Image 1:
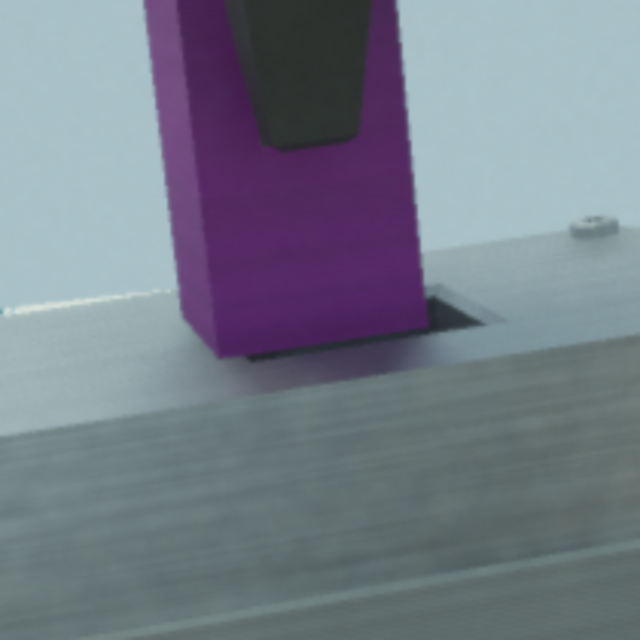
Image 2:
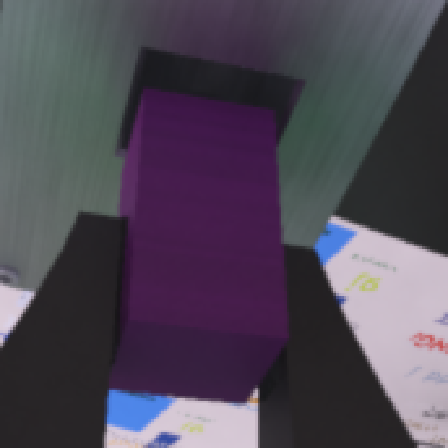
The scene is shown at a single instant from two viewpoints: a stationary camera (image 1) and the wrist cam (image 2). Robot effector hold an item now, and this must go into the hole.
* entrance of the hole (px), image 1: [351, 320]
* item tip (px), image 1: [300, 321]
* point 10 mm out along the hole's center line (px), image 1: [339, 219]
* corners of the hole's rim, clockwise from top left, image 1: [213, 320], [433, 286], [498, 321], [259, 359]
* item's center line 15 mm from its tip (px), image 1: [284, 169]
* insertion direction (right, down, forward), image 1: [0.12, 0.97, 0.23]
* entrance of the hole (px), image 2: [205, 120]
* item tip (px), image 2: [195, 142]
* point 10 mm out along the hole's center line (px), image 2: [202, 169]
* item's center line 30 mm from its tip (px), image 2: [192, 306]
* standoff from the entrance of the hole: 1 mm
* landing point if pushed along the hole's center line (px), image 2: [195, 140]
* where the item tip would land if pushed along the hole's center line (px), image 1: [301, 327]

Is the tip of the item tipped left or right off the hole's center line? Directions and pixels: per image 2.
left

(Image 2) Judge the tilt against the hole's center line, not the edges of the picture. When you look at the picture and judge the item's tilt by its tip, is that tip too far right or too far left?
The tip is too far left.

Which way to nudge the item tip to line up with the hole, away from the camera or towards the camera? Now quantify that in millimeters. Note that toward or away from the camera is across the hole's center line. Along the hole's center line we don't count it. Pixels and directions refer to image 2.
towards, 5 mm

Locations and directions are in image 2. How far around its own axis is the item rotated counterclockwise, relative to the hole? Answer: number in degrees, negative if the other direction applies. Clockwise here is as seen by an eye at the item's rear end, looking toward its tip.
-0.3

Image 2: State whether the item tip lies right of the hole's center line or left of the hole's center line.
left
